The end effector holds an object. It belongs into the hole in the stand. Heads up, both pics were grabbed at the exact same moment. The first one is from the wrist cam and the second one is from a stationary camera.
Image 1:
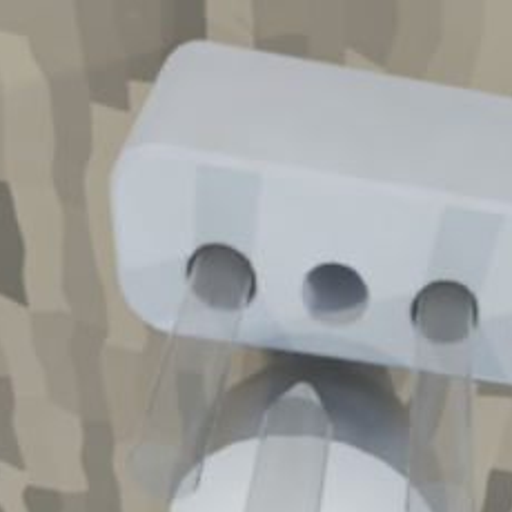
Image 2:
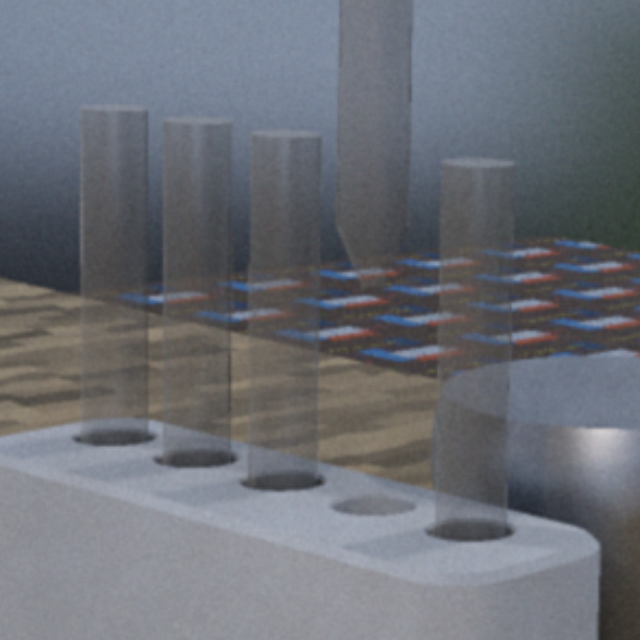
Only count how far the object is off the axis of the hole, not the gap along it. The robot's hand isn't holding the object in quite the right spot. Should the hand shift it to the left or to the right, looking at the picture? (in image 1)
It should shift it to the right.

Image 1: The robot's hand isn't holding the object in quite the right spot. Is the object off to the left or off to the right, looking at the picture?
It's off to the left.

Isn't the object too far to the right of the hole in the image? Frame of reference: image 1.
No

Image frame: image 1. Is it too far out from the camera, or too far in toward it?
Too far in toward the camera, 2.9 mm.
